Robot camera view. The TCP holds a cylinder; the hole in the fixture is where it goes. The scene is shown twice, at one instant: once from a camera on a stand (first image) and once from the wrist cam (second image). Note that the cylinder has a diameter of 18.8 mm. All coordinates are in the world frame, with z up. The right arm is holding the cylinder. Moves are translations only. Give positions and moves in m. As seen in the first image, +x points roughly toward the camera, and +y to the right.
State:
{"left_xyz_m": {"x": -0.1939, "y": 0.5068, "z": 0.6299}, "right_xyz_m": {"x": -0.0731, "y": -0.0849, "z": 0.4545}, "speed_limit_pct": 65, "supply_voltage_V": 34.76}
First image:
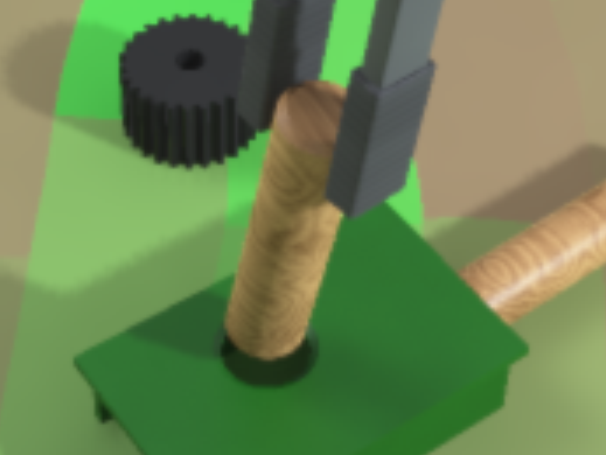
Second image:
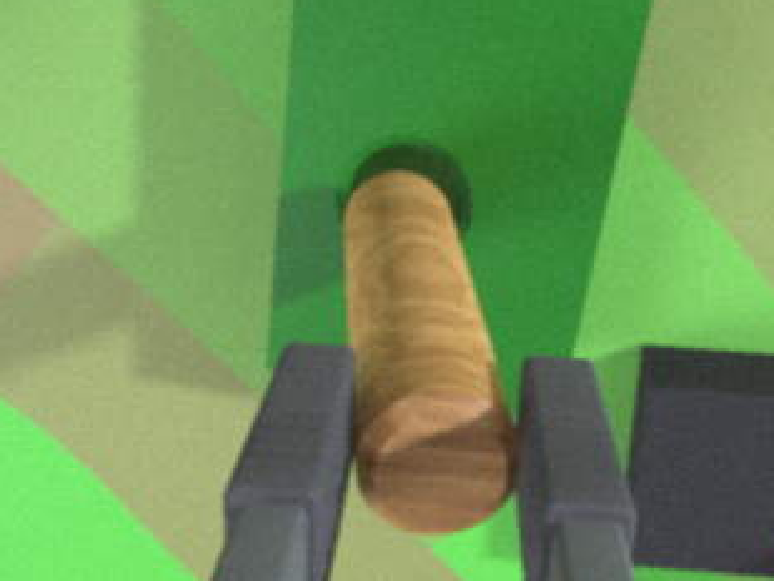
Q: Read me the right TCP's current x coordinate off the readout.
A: -0.0731 m

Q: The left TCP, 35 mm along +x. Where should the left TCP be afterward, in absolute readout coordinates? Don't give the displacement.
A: {"x": -0.1589, "y": 0.5068, "z": 0.6299}
